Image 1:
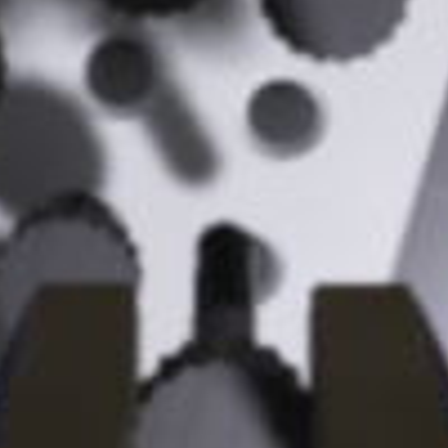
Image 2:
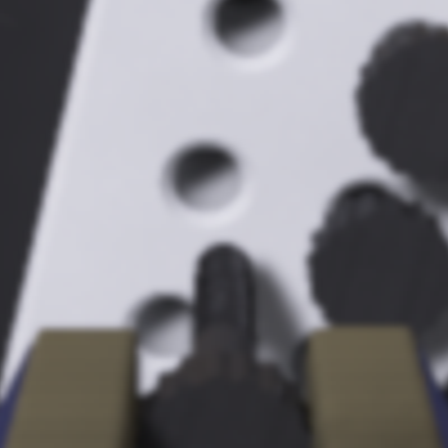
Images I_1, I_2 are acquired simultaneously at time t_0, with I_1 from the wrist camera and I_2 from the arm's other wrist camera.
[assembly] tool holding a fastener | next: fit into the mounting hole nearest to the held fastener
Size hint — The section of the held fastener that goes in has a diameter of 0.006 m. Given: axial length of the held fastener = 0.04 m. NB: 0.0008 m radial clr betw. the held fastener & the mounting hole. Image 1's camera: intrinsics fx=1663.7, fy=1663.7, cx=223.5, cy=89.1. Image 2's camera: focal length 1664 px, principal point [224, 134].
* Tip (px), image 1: [224, 246]
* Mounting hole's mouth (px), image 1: [240, 267]
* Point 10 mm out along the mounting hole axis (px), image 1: [240, 306]
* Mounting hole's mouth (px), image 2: [207, 183]
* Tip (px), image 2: [223, 267]
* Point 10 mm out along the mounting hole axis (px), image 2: [207, 218]
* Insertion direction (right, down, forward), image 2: [-0.01, -0.31, 0.95]
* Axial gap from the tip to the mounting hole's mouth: 9 mm
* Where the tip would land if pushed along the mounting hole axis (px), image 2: [223, 236]
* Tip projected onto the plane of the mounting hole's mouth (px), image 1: [224, 215]
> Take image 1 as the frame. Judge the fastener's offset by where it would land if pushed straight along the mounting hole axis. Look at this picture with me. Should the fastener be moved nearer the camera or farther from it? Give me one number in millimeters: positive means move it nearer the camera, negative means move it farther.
-6 mm
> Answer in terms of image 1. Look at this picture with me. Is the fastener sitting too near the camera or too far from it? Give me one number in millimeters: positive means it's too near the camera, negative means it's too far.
+6 mm
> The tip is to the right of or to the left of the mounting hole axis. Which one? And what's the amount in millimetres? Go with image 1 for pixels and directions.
2 mm left
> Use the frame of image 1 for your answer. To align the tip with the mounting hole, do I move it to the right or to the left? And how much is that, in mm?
2 mm right
